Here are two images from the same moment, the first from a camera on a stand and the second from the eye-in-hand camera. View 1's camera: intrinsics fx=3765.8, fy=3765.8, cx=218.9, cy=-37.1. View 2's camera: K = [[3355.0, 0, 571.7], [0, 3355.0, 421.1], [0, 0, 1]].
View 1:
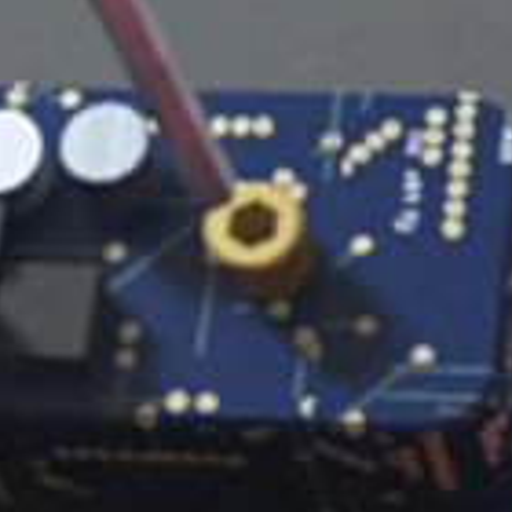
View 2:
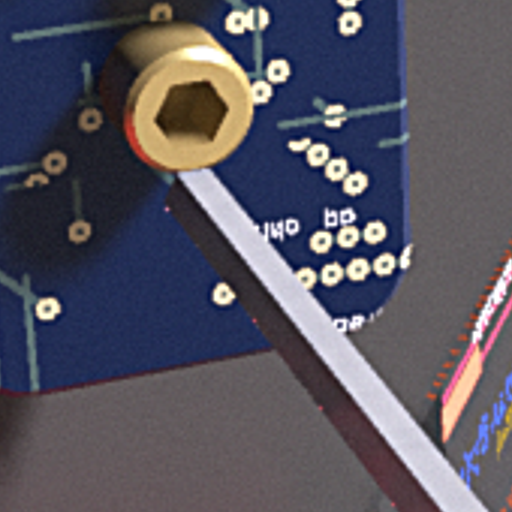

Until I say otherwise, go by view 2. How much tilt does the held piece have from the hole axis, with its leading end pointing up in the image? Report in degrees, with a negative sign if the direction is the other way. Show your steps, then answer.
Leading end at [193, 195]
30 mm back along its center line: [394, 450]
If it were straight, that would be at [419, 470]
The difference has a component of 24.0 px up in the image
At about 21.47 px/mm, that's 24.0 / 21.47 = 1.1 mm
Its rear end leans asin(1.1 / 30) = 2° that way, so its leading end points down in the image
Answer: -2

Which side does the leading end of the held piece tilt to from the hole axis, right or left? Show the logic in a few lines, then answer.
Leading end at [193, 195]
30 mm back along its center line: [394, 450]
If it were straight, that would be at [419, 470]
The difference has a component of 25.0 px left
At about 23.31 px/mm, that's 25.0 / 23.31 = 1.1 mm
Its rear end leans asin(1.1 / 30) = 2° that way, so its leading end points right
Answer: right

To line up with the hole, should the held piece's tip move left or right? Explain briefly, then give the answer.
Leading end at [193, 195], hole at [191, 114]
Gap along the axis ≈ 10.0 mm
Pushed straight in, it lands at [132, 121]
Its miss has a component of 59.5 px left
Scale that way ≈ 19.12 px/mm
Offset = 59.5 / 19.12 = 3.1 mm
Answer: right
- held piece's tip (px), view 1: [216, 192]
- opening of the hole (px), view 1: [253, 223]
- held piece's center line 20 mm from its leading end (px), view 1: [139, 42]
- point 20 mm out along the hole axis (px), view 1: [194, 72]
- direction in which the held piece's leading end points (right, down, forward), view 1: [0.24, 0.51, 0.83]
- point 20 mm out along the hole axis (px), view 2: [325, 268]
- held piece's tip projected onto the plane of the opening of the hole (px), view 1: [245, 264]

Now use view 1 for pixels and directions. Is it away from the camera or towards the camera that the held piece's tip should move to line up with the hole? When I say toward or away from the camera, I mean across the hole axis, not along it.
away

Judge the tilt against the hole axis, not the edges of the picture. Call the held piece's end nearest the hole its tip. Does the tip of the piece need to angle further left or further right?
Further left
